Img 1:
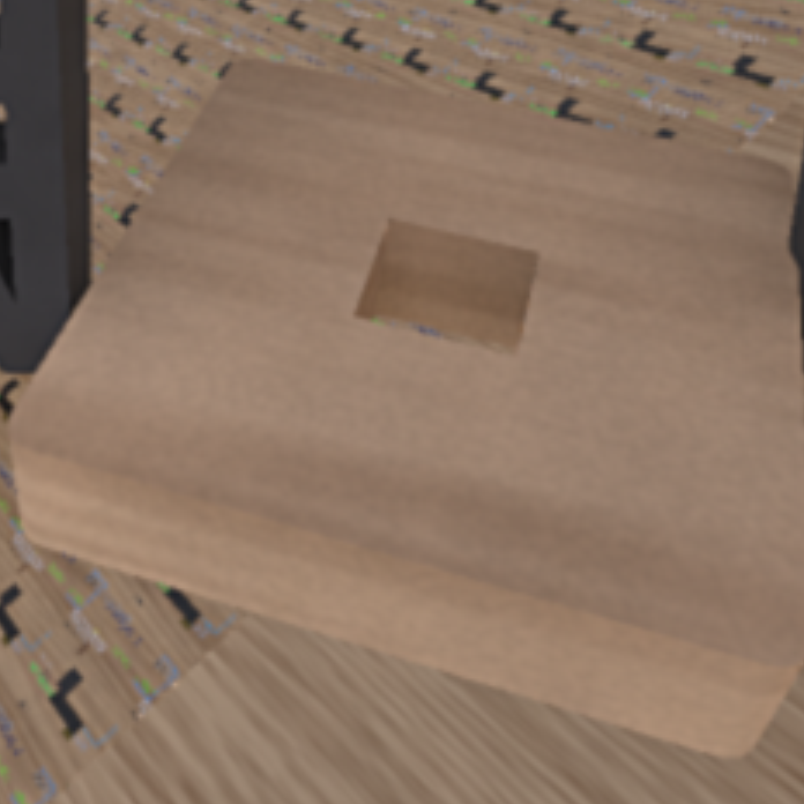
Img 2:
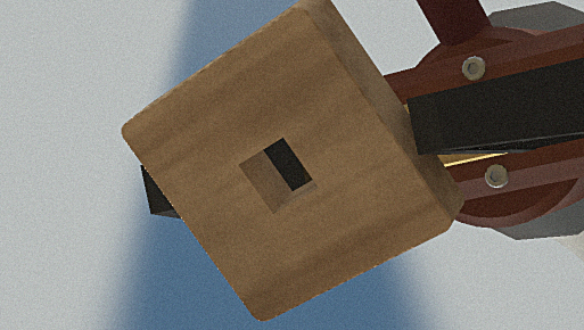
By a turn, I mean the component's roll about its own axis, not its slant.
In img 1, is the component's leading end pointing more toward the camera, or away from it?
away
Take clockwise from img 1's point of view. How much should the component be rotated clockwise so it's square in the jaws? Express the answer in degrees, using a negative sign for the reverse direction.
-16
